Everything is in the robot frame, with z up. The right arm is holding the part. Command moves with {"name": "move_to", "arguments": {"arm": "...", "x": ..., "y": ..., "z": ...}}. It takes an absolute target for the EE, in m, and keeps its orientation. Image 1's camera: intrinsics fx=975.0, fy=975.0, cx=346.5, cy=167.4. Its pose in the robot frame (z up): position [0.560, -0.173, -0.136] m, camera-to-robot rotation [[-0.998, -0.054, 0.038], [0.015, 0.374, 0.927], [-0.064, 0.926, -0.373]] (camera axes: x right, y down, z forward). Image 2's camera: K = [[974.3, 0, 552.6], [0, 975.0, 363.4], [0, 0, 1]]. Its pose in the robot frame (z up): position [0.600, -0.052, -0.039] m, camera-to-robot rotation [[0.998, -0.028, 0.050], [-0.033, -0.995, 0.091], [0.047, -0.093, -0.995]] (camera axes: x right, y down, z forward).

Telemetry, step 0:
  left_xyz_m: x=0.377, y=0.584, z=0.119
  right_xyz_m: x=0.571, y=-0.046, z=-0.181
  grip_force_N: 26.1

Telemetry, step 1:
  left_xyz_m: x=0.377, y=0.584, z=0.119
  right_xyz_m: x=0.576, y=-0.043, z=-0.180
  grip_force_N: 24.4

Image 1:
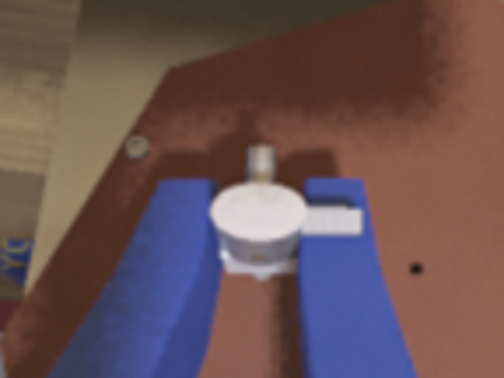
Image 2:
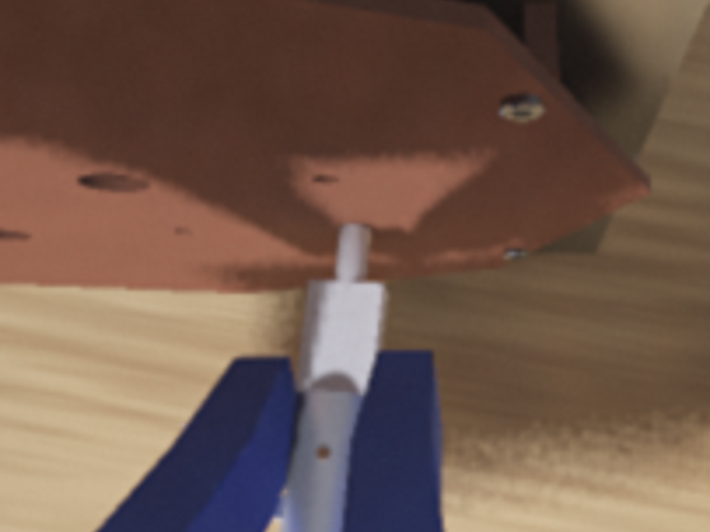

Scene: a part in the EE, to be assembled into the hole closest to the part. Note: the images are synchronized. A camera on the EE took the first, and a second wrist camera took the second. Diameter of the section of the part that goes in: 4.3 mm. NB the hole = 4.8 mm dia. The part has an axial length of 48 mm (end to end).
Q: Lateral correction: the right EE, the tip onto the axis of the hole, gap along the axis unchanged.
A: {"name": "move_to", "arguments": {"arm": "right", "x": 0.576, "y": -0.043, "z": -0.181}}
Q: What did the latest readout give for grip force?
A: 24.4 N
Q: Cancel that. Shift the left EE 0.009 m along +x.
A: {"name": "move_to", "arguments": {"arm": "left", "x": 0.386, "y": 0.584, "z": 0.119}}
